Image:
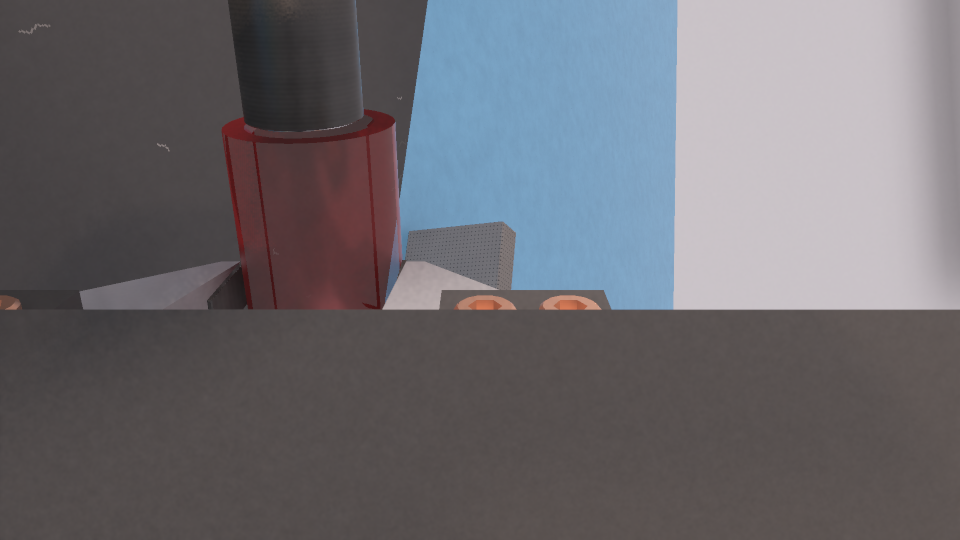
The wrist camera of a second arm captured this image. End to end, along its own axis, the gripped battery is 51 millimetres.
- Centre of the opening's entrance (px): [310, 123]
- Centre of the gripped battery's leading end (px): [305, 120]
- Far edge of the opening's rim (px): [308, 112]
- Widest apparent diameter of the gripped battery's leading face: 119 px
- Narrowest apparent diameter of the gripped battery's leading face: 24 px
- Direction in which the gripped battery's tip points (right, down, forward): [0.01, 0.92, 0.40]
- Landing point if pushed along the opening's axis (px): [307, 140]
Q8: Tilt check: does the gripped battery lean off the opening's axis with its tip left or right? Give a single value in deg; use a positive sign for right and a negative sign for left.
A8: 0
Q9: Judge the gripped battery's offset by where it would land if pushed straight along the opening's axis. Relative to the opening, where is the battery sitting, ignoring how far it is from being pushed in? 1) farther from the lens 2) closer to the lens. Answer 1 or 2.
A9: 2
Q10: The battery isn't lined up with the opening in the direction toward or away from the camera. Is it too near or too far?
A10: Too near
